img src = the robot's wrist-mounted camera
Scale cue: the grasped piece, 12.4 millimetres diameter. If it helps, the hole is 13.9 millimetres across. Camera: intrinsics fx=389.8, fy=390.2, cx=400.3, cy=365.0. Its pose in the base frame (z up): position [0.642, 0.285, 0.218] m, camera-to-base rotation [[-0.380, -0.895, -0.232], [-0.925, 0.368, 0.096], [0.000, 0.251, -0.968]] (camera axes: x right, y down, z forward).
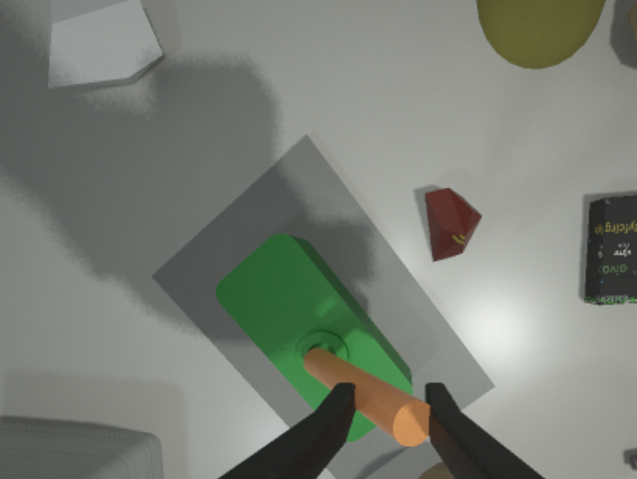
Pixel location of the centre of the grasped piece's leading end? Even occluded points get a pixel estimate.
(317, 361)

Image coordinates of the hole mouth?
(321, 357)

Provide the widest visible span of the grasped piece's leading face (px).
28 px

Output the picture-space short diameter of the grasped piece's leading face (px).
27 px

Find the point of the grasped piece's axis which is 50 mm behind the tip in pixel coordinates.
(363, 391)

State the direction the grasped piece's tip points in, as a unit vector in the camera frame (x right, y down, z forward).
[-0.48, -0.20, 0.85]

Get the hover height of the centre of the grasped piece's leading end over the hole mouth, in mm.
9.5 mm

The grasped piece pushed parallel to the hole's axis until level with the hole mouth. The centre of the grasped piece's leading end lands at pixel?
(321, 356)

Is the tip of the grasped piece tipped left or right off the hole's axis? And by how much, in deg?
left, 29°

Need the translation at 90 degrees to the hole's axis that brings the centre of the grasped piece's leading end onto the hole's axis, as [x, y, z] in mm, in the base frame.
[-0.3, 0.1, 0.0]

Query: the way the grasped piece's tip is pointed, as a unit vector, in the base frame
[0.17, 0.45, -0.87]

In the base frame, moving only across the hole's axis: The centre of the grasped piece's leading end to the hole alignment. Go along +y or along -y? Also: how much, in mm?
+y, 0.1 mm

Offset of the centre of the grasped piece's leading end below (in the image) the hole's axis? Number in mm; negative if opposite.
-0.3

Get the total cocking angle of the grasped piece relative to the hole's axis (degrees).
29°
